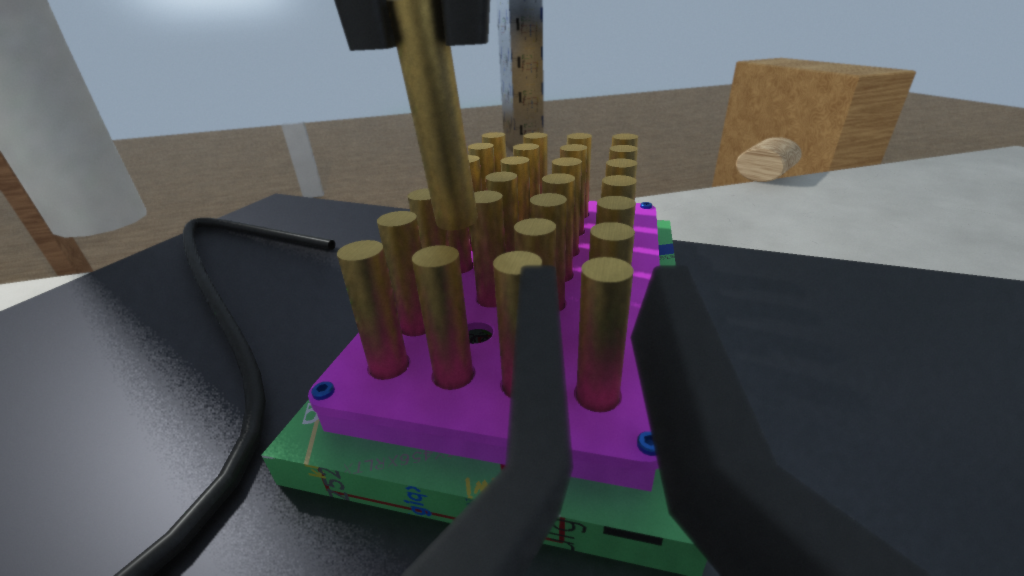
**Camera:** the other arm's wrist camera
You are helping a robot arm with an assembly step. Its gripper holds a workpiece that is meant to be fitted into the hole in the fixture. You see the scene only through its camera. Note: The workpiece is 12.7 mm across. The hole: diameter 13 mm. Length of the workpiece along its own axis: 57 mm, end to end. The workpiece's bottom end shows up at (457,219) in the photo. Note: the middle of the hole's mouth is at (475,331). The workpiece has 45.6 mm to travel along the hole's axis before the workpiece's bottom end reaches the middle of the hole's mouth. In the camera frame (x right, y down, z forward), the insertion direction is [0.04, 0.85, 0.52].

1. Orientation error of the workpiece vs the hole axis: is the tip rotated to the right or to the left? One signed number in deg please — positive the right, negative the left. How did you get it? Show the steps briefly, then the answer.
Tip at (457,219)
50 mm back along its center line: (420,32)
If it were straight, that would be at (434,29)
The difference has a component of 13.5 px to the left
At about 4.21 px/mm, that's 13.5 / 4.21 = 3.2 mm
Its tail end leans asin(3.2 / 50) = 4° that way, so its tip points to the right
Answer: 4
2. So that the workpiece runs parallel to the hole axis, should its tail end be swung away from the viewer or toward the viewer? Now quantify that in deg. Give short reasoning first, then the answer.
If it were straight, the workpiece would be seen about 68° from end-on
It's seen about 62° from end-on
Its tail end leans 68 - 62 = 6° toward the viewer, so its tip points away from the viewer
Answer: 6° away
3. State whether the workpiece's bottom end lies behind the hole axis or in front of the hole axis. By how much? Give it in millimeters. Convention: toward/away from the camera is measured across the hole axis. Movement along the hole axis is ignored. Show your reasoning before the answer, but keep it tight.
Tip at (457,219), hole at (475,331)
Gap along the axis ≈ 45.6 mm
Pushed straight in, it lands at (471,338)
Its miss has a component of 6.6 px toward the viewer
Scale that way ≈ 1.68 px/mm
Offset = 6.6 / 1.68 = 3.9 mm
Answer: 3.9 mm in front
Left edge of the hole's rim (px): (457,333)
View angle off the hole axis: 53°
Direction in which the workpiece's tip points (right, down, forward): [0.09, 0.79, 0.61]
